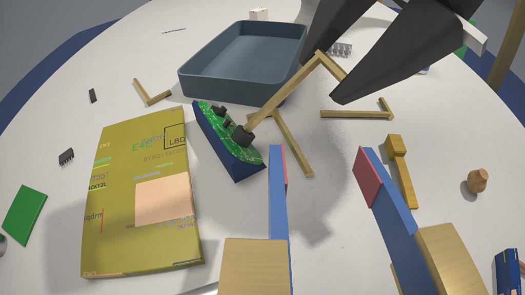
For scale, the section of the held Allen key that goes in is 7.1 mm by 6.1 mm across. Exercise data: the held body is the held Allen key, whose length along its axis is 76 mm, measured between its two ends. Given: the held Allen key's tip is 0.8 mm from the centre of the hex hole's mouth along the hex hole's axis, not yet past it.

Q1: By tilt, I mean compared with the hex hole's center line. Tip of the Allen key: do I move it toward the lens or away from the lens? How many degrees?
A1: Toward the lens, 8°
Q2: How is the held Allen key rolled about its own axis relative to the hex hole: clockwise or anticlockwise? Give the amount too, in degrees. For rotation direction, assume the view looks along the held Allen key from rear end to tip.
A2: Hard to tell from this view: probably between 11° clockwise and 36° anticlockwise. I'd look again from closer, or from another side.
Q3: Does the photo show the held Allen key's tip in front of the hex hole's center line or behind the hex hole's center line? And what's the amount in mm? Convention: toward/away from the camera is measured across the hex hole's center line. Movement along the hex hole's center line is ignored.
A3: Can't tell exactly from this view: somewhere between 4 mm in front and 7 mm behind. A closer look or another angle would help.
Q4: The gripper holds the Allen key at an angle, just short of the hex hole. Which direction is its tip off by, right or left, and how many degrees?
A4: Left, 8 degrees
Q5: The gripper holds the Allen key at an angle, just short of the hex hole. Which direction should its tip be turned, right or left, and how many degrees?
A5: Right, 8 degrees
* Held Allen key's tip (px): (246, 130)
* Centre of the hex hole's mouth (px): (246, 131)
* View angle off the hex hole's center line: 74°
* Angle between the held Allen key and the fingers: 8°
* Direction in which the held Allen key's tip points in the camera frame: [-0.67, 0.63, 0.40]
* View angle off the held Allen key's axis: 66°
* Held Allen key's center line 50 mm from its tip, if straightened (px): (288, 72)
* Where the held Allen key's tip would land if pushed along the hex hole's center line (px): (245, 130)
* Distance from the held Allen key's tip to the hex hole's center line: 1 mm
